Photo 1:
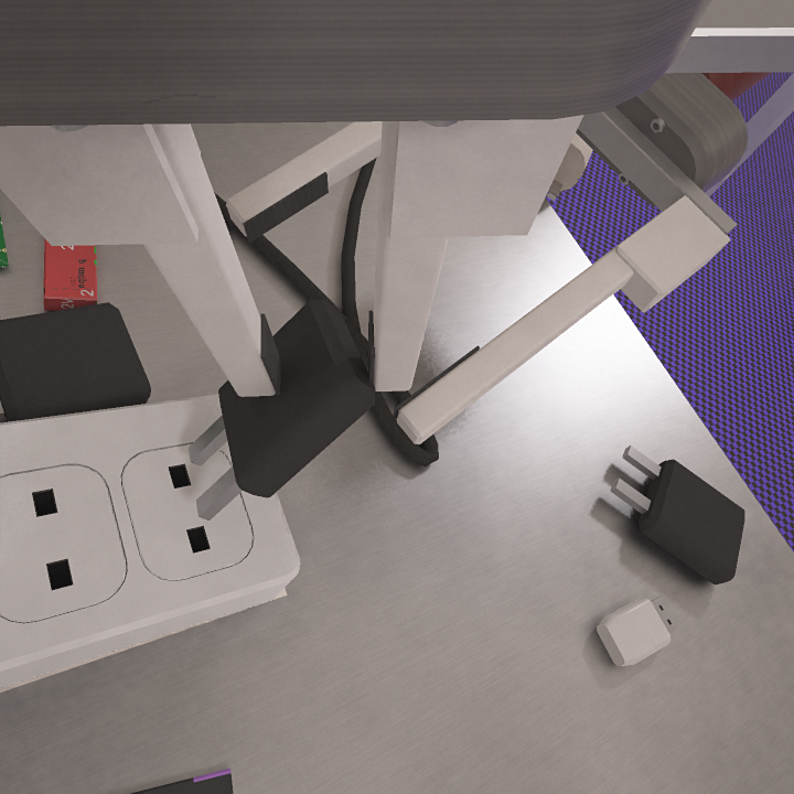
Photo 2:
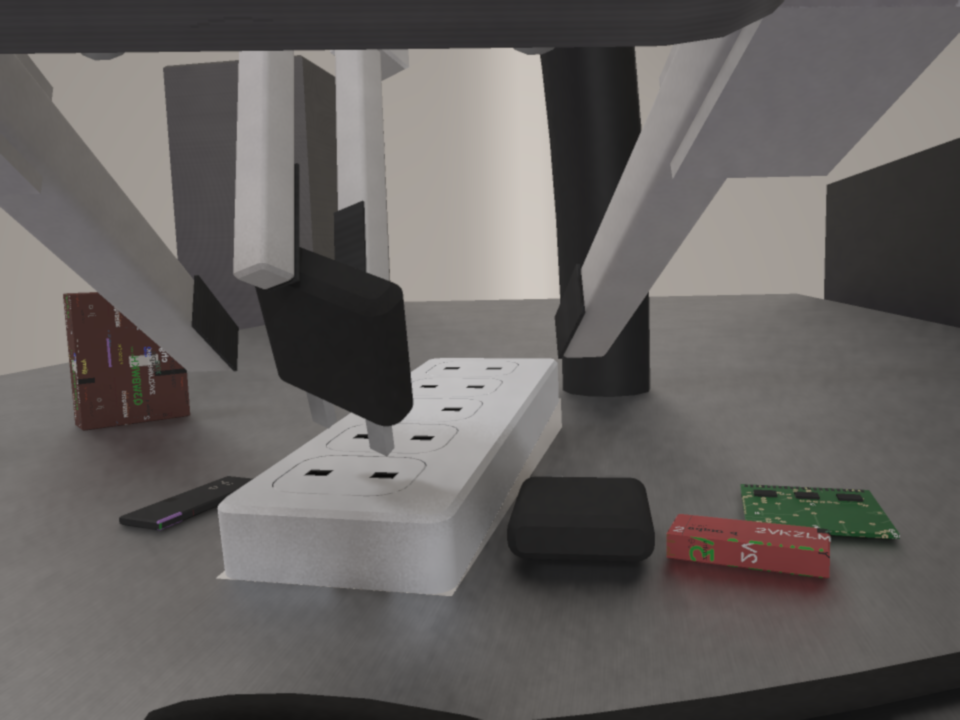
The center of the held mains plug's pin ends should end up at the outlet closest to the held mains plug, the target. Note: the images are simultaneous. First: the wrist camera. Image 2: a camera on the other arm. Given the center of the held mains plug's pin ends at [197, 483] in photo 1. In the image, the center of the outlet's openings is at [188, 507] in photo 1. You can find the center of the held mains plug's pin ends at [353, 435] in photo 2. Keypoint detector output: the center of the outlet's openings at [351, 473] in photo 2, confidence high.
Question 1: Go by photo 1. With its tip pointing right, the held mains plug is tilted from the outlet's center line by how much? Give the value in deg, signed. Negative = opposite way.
-18
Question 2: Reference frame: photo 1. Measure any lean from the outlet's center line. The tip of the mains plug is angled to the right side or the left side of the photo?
It is angled to the left side.
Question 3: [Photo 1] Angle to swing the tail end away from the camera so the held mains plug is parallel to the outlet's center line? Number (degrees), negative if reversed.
-29
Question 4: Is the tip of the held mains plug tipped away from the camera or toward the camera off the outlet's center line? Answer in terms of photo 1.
Toward
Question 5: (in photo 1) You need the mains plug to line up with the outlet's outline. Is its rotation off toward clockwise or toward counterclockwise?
It's off toward clockwise.
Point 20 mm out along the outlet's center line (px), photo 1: [202, 480]
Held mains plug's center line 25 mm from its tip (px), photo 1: [252, 432]
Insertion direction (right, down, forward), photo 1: [-0.42, 0.53, 0.74]
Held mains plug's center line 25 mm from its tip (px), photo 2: [343, 379]
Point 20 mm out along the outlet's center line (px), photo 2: [346, 412]
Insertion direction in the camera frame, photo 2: [0.05, 0.98, 0.19]
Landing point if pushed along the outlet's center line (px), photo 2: [356, 474]
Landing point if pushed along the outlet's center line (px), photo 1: [189, 500]
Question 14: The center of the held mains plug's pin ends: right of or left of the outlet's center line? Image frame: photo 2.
Right
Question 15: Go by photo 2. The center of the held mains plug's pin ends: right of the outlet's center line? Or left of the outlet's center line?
Right
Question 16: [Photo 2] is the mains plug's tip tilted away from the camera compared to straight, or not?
yes
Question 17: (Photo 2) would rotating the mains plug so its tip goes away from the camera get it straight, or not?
no
